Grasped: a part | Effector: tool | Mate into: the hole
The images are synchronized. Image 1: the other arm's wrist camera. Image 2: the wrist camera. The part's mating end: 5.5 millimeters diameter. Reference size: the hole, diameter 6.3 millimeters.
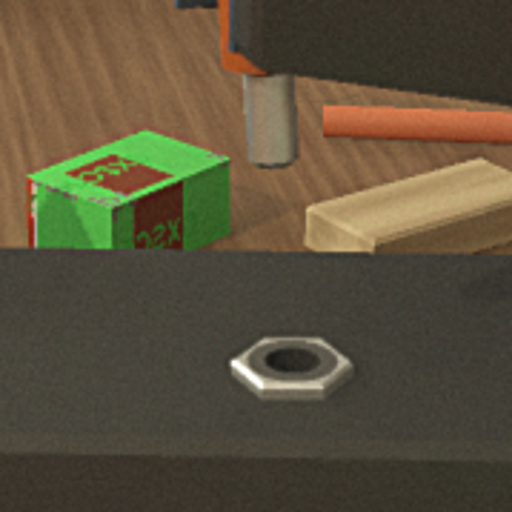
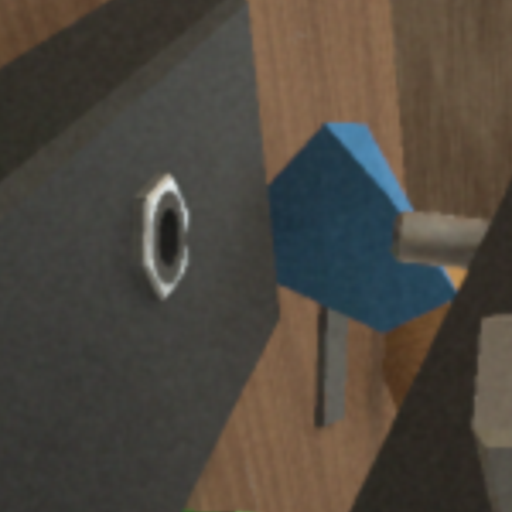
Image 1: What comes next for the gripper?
Tilt the part's rear end 3 deg to the right and 8 deg nearer to the camera, pivoting on its tip. Shift the part 2.2 mm to the right. Then slide it straight in.
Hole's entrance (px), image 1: x=292, y=360
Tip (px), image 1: x=273, y=164
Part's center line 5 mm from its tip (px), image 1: x=271, y=119
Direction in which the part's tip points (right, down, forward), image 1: [0.06, 0.99, 0.15]
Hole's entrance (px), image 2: x=168, y=237
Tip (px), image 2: x=393, y=234
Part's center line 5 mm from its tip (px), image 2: x=441, y=240
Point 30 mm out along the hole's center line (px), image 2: x=458, y=245
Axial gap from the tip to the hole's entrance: 22.9 mm
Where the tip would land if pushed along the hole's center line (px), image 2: x=175, y=228
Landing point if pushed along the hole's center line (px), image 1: x=272, y=360
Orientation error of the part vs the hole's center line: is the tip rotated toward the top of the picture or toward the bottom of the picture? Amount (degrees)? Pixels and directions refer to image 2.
5 deg up
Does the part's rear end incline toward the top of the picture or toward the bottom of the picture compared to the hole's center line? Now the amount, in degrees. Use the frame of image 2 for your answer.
5 deg down
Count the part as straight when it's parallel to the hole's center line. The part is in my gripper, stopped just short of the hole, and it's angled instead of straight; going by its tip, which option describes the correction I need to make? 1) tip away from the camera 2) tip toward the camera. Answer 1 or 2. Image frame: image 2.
1
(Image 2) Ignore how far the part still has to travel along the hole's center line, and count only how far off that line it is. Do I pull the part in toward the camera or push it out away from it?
Pull it in toward the camera, 2.0 mm.
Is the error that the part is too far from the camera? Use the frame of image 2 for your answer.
Yes
